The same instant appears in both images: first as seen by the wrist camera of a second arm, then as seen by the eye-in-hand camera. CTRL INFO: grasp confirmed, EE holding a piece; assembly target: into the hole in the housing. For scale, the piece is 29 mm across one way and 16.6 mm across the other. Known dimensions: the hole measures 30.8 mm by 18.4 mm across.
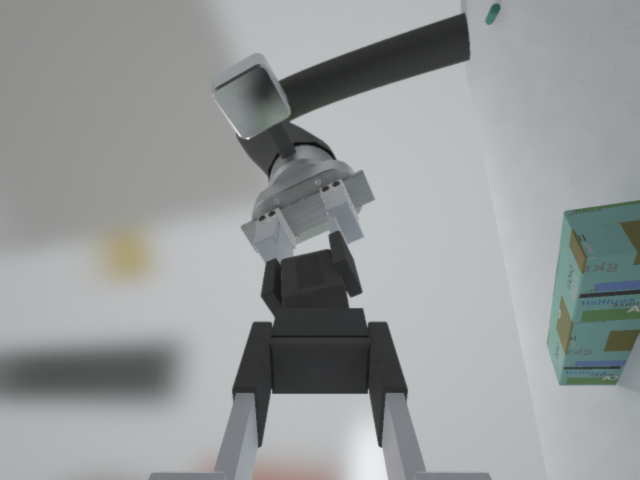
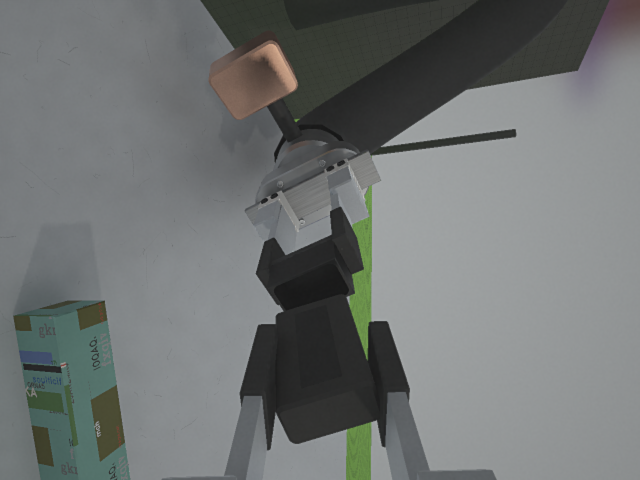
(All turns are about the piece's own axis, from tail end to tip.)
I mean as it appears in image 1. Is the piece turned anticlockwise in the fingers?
no

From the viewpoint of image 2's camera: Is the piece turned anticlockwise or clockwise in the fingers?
anticlockwise
